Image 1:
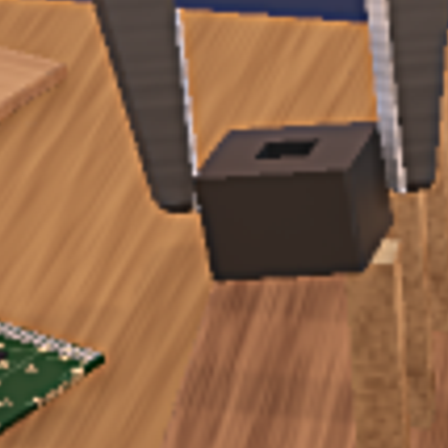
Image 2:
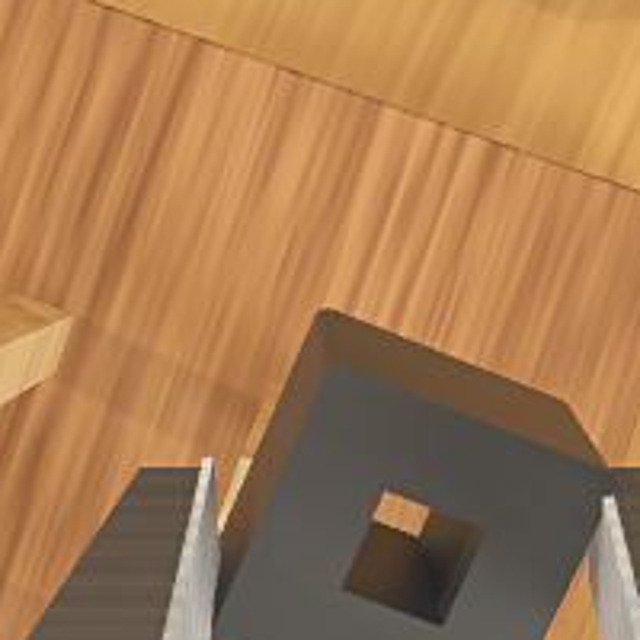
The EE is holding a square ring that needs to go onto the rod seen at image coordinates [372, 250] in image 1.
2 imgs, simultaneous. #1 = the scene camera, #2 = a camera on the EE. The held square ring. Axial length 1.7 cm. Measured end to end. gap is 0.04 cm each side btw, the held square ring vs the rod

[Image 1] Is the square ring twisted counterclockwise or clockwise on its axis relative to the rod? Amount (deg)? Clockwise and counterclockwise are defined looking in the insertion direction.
Clockwise, 4°
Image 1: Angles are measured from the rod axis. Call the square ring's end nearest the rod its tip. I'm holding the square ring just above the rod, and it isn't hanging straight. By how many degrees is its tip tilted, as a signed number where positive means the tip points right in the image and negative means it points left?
5°
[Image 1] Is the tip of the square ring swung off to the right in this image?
Yes.
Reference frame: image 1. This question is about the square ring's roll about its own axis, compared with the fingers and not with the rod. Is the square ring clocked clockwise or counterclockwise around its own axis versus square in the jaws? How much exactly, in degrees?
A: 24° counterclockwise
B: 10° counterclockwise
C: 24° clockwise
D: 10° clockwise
C
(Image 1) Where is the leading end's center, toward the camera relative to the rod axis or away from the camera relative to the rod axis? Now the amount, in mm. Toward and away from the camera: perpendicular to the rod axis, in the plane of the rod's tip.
Toward, 6 mm
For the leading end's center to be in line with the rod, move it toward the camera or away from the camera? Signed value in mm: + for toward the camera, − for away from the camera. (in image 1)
-6
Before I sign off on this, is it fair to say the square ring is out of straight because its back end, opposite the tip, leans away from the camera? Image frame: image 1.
Yes
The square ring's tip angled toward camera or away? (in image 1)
toward
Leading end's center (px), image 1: [304, 251]
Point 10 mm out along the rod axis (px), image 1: [368, 194]
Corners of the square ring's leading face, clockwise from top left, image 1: [246, 230], [395, 221], [365, 273], [210, 283]
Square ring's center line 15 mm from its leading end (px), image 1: [288, 160]
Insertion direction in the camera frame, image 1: [-0.05, 0.81, 0.58]
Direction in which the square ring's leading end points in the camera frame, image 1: [0.08, 0.89, 0.45]
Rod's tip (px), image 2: [267, 511]
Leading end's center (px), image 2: [393, 477]
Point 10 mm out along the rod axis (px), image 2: [260, 537]
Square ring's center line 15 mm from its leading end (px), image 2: [411, 550]
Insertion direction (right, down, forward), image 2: [0.00, 0.00, 1.00]
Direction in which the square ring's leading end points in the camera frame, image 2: [-0.07, -0.18, 0.98]
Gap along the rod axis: 3 mm
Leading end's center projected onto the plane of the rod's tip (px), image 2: [391, 469]
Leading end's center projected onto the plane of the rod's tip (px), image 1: [306, 270]
